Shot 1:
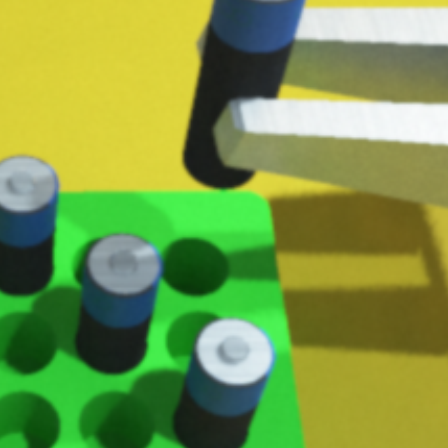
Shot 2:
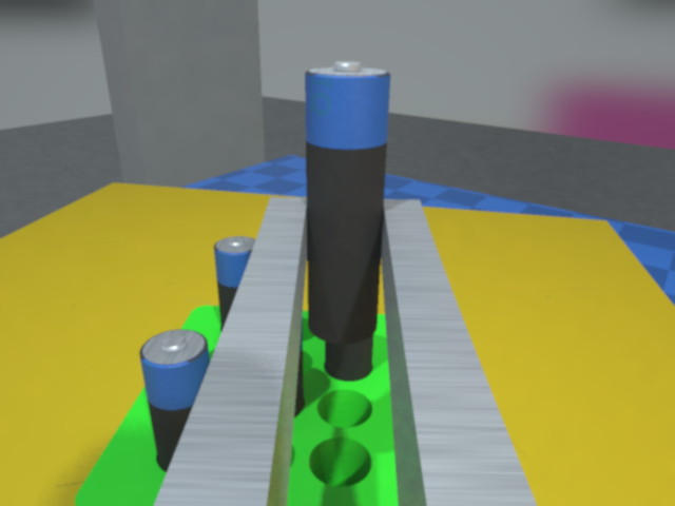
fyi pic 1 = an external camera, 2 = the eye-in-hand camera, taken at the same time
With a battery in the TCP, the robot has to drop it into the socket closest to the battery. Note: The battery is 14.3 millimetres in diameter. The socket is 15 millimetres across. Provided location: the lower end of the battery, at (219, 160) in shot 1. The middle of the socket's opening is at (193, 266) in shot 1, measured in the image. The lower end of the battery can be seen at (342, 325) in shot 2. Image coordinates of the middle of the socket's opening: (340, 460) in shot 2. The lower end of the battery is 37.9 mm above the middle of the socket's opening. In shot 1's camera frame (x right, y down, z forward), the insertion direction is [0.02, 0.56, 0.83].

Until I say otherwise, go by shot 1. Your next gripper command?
It's lined up and straight, so push it straight in.
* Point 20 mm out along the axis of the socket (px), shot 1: (206, 213)
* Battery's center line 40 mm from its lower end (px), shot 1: (255, 13)
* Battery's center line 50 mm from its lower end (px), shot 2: (347, 70)
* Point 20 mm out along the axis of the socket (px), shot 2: (342, 394)
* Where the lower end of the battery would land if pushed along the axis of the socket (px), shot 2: (339, 460)
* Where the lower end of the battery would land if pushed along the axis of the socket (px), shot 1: (193, 267)
